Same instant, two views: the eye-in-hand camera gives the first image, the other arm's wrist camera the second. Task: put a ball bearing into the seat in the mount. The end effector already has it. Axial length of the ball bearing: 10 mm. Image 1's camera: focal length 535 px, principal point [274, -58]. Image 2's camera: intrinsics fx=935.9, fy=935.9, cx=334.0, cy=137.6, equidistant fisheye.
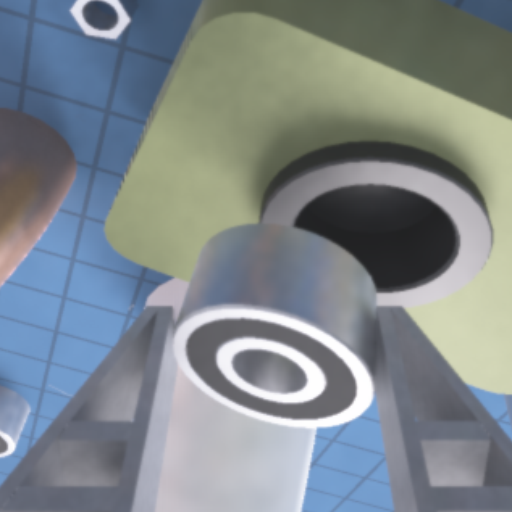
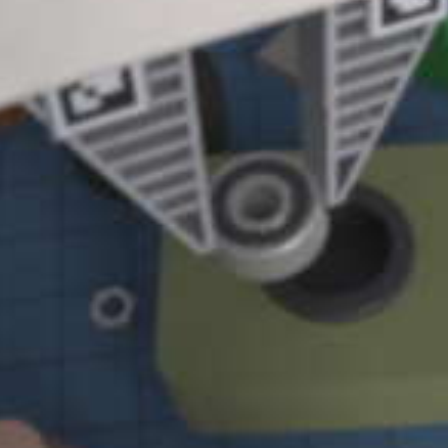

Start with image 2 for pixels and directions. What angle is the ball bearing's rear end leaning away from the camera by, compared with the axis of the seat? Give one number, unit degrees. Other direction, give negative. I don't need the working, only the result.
-2
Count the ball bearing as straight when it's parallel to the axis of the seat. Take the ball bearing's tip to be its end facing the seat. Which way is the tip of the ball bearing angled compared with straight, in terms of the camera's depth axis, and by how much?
Away from the camera, 2°
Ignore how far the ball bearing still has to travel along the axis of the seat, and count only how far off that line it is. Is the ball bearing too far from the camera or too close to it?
Too close to the camera, by 0.8 mm.
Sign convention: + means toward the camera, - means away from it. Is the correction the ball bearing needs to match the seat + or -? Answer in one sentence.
The correction is -.
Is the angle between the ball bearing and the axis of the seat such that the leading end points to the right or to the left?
right
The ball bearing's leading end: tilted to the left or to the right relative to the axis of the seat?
right
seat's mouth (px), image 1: [373, 242]
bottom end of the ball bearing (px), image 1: [284, 285]
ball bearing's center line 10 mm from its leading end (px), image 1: [269, 370]
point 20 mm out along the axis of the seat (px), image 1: [385, 402]
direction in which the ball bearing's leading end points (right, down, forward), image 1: [0.19, -0.44, 0.88]
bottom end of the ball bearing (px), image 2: [268, 227]
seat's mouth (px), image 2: [333, 244]
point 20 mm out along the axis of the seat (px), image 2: [331, 189]
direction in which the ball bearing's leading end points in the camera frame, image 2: [0.12, 0.58, 0.80]
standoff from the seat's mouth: 10.0 mm
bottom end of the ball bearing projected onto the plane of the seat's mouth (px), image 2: [272, 253]
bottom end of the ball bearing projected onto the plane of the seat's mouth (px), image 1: [289, 217]
